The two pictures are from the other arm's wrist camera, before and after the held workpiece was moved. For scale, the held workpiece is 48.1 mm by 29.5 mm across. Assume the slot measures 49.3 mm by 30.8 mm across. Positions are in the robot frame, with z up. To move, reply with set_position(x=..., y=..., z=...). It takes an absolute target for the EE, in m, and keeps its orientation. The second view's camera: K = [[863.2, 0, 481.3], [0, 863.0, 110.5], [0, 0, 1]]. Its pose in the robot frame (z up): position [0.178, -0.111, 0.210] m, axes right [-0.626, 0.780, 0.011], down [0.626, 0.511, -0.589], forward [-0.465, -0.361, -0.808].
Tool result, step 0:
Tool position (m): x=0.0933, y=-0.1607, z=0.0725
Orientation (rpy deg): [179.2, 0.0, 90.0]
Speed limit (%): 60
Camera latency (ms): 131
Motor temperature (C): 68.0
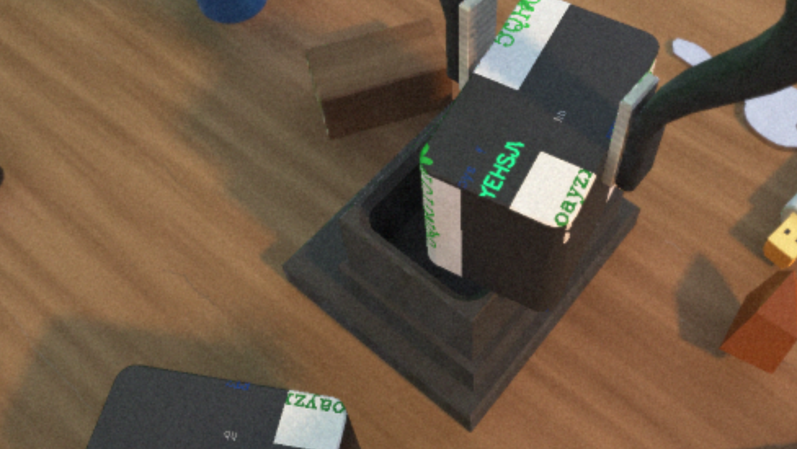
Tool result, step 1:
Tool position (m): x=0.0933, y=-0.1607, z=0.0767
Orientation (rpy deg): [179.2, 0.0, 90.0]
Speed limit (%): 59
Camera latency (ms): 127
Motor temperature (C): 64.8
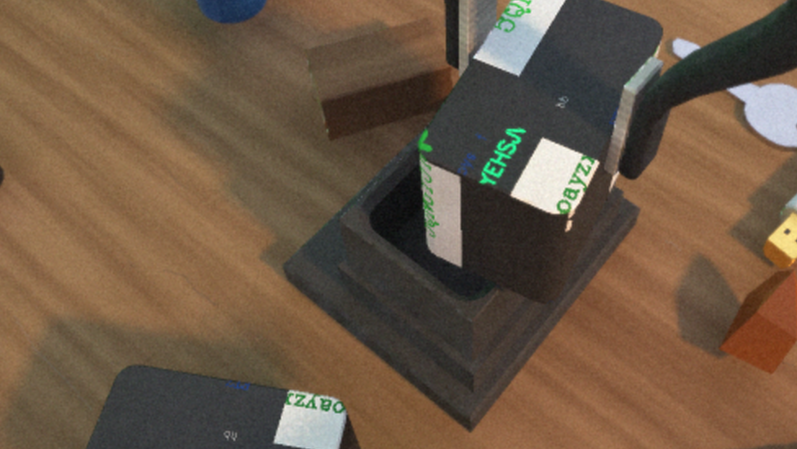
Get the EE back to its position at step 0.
set_position(x=0.0933, y=-0.1607, z=0.0725)
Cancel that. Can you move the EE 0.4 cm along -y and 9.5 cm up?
set_position(x=0.0933, y=-0.1647, z=0.1717)
